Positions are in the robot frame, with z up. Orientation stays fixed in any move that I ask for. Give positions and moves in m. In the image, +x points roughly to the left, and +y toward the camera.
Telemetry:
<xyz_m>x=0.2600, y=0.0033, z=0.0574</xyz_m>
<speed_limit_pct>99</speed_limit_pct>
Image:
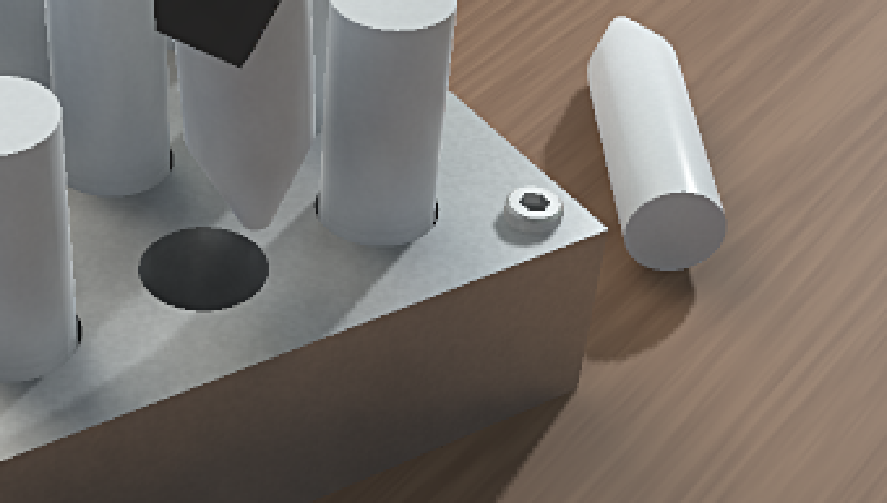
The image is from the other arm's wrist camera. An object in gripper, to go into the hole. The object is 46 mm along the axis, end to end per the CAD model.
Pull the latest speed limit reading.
99%
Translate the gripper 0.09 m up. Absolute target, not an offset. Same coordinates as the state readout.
x=0.2600, y=0.0033, z=0.1474
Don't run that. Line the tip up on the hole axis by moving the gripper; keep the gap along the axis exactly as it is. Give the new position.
x=0.2648, y=0.0010, z=0.0574
